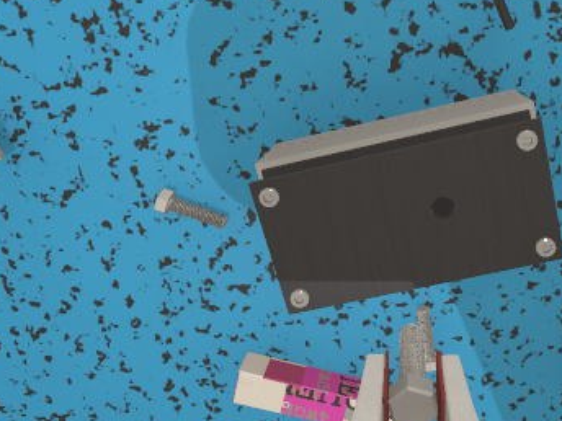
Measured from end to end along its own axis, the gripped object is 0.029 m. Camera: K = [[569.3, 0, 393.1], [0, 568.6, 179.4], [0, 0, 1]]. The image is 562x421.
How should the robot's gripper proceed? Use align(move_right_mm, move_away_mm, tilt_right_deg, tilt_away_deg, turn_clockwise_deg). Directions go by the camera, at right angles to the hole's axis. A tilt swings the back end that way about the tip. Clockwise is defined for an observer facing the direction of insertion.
align(12.5, -15.4, 0, 0, 0)
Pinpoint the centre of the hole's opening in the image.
x=443, y=208
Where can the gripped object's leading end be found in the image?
x=411, y=333
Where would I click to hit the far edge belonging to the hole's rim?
x=444, y=218
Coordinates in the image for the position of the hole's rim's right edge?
x=454, y=206
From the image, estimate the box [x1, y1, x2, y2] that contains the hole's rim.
[431, 197, 454, 218]
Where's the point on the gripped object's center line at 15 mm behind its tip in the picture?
x=412, y=369
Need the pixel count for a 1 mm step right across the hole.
3.2
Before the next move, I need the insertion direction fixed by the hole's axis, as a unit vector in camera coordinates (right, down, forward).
[0.02, -0.26, 0.96]
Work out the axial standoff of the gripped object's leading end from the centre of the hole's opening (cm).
4.8
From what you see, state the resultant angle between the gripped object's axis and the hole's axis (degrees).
0.2
